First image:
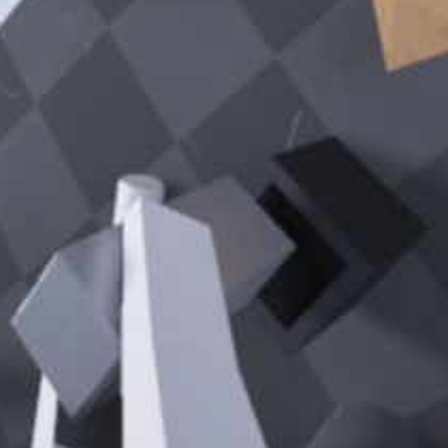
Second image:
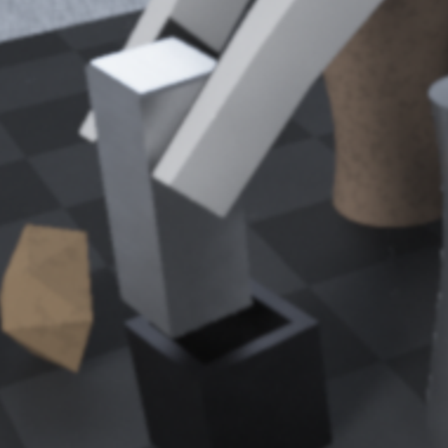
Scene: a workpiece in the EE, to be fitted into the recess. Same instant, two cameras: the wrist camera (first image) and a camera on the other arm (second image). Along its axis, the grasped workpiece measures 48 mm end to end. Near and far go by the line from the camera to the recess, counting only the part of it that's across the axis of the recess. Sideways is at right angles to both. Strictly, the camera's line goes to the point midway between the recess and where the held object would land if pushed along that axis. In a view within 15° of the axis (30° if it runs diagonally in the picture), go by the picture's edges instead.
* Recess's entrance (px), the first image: (279, 255)
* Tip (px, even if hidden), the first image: (240, 237)
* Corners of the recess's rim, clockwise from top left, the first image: (272, 180), (349, 265), (286, 332), (217, 247)
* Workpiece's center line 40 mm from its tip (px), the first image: (99, 318)
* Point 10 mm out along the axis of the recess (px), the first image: (252, 270)
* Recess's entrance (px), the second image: (220, 322)
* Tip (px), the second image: (186, 304)
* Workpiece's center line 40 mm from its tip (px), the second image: (162, 107)
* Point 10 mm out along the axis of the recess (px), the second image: (213, 277)
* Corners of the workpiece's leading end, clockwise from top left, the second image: (128, 302), (199, 273), (245, 307), (173, 338)
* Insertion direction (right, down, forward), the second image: [0.05, 0.83, 0.55]
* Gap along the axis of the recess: 0.007 m
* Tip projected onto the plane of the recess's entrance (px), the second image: (192, 334)
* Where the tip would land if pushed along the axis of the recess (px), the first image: (258, 229)
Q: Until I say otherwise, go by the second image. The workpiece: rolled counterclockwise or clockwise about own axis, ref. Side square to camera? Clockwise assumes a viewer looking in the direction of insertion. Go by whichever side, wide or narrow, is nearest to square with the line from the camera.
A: Counterclockwise
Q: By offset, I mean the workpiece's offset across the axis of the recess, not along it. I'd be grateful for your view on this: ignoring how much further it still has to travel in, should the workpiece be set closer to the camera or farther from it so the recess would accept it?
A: farther
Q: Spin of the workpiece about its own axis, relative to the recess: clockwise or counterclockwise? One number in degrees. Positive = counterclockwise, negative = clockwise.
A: 0
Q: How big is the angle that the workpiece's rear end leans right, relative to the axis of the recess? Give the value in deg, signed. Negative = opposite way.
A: 3
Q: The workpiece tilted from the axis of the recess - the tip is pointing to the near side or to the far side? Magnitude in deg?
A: Far side, 2°
